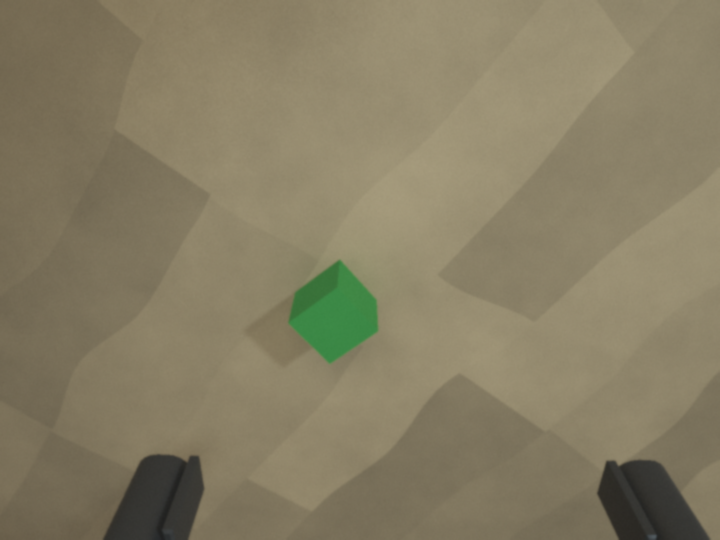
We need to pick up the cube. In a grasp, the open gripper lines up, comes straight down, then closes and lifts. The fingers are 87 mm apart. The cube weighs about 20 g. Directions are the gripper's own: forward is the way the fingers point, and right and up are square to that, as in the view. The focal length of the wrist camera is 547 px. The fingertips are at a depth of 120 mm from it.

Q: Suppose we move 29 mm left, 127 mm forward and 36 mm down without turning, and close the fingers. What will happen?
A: It's held firmly, and lifts cleanly.

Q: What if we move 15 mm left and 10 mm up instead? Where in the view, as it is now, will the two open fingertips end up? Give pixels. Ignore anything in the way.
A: (126, 435) and (538, 439)

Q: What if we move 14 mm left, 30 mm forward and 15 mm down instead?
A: (184, 426) and (496, 430)
